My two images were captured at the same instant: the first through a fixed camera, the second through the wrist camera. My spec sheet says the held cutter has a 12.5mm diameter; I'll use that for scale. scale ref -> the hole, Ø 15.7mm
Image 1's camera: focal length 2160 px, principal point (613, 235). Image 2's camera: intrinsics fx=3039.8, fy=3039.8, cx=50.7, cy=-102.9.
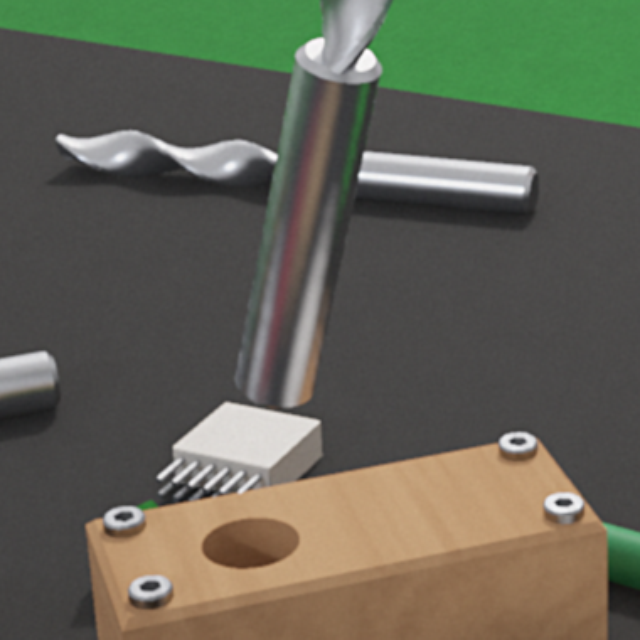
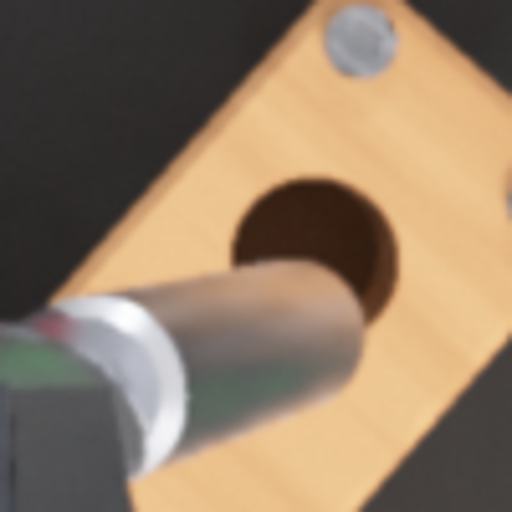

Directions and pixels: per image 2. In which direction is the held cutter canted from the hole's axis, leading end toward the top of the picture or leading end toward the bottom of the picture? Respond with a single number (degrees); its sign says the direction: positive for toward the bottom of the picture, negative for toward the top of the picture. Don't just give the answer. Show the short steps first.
Leading end at (294, 334)
30 mm back along its center line: (203, 360)
If it were straight, that would be at (309, 358)
The difference has a component of 3.9 px toward the bottom of the picture
At about 13.71 px/mm, that's 3.9 / 13.71 = 0.3 mm
Its rear end leans asin(0.3 / 30) = 1° that way, so its leading end points toward the top of the picture
Final answer: -1
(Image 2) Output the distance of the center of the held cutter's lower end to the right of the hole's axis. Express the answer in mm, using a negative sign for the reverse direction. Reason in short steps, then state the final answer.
Leading end at (294, 334), hole at (314, 261)
Gap along the axis ≈ 25.7 mm
Pushed straight in, it lands at (285, 318)
Its miss has a component of 29.8 px left
Scale that way ≈ 10.94 px/mm
Offset = 29.8 / 10.94 = 2.7 mm
Final answer: -2.7
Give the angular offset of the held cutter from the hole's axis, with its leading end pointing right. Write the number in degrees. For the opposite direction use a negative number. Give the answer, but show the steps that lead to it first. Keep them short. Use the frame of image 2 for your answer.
Leading end at (294, 334)
30 mm back along its center line: (203, 360)
If it were straight, that would be at (309, 358)
The difference has a component of 105.7 px left
At about 13.62 px/mm, that's 105.7 / 13.62 = 7.8 mm
Its rear end leans asin(7.8 / 30) = 15° that way, so its leading end points right
Final answer: +15
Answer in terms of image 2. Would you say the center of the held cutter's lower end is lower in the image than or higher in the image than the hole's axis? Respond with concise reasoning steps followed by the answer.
Leading end at (294, 334), hole at (314, 261)
Gap along the axis ≈ 25.7 mm
Pushed straight in, it lands at (285, 318)
Its miss has a component of 56.6 px toward the bottom of the picture
Scale that way ≈ 10.99 px/mm
Offset = 56.6 / 10.99 = 5.2 mm
Final answer: lower
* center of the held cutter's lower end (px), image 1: (273, 389)
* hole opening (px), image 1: (250, 542)
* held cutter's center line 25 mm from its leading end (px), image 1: (300, 255)
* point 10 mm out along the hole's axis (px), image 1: (246, 488)
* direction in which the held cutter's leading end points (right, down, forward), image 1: [-0.24, 0.85, 0.48]
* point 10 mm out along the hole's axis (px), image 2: (319, 265)
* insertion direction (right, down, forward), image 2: [0.05, 0.09, 1.00]
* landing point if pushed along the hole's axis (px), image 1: (283, 531)
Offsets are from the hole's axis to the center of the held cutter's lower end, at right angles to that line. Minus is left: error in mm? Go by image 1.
5.3 mm
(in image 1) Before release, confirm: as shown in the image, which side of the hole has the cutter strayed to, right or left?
Right
